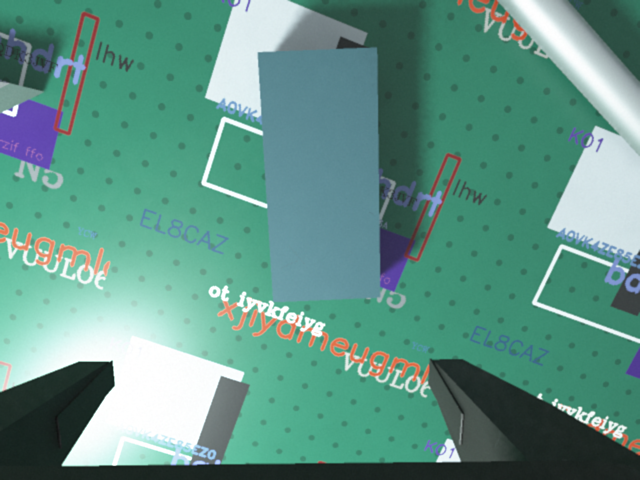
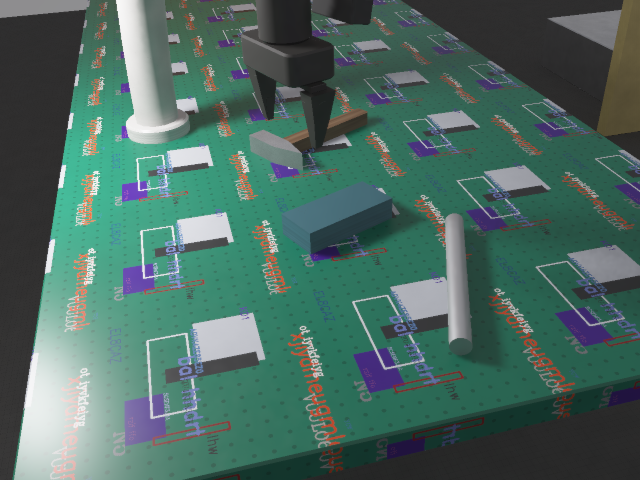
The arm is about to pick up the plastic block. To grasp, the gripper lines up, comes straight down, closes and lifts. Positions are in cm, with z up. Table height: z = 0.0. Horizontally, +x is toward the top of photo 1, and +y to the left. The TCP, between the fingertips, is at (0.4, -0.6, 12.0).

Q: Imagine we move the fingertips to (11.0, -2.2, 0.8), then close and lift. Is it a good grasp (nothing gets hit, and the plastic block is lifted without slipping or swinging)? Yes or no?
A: No

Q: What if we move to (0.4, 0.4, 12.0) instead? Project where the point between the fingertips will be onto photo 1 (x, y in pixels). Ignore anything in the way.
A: (235, 372)

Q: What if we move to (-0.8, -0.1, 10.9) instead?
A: (258, 392)

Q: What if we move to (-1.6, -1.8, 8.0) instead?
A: (317, 366)

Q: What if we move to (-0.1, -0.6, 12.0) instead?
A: (273, 390)
